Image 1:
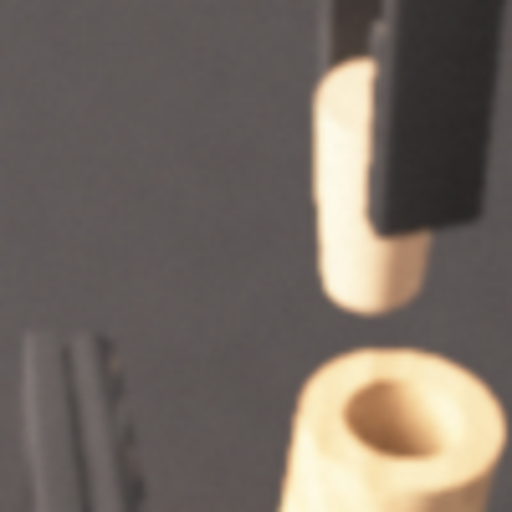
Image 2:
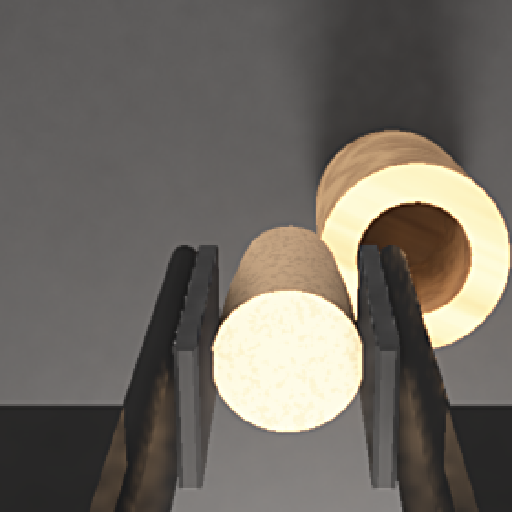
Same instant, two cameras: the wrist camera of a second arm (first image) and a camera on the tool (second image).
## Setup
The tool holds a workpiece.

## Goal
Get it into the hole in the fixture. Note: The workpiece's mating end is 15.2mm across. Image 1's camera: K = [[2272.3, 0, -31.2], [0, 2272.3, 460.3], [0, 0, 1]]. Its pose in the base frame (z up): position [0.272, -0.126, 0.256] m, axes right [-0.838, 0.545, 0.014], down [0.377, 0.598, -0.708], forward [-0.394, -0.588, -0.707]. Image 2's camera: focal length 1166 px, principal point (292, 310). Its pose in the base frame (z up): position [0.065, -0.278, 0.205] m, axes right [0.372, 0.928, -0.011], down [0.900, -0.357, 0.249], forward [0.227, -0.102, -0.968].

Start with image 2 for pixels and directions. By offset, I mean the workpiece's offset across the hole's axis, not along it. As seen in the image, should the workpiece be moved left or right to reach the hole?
Right
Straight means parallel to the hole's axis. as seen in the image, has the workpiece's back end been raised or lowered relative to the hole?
it's been lowered.
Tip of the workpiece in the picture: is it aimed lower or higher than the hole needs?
higher
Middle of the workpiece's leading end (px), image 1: (373, 278)
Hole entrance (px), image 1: (401, 419)
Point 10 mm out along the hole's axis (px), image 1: (412, 364)
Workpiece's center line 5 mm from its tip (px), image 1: (375, 250)
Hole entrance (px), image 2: (414, 259)
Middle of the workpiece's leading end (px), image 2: (288, 272)
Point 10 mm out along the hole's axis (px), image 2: (420, 274)
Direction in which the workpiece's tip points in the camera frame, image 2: [0.00, -0.34, 0.94]
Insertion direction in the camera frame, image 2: [0.01, -0.25, 0.97]
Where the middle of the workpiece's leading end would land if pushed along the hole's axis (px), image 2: (289, 256)
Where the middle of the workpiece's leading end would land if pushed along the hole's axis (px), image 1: (363, 334)
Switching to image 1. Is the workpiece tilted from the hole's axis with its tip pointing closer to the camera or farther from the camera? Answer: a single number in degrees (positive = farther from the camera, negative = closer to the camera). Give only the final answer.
3
